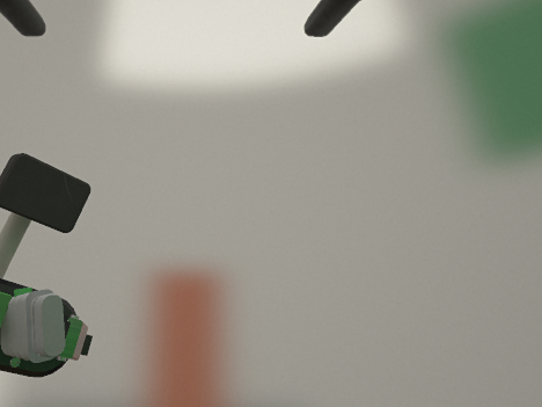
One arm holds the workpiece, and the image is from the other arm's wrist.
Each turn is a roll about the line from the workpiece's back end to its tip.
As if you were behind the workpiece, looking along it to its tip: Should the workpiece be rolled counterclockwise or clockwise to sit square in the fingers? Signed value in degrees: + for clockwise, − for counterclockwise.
-25
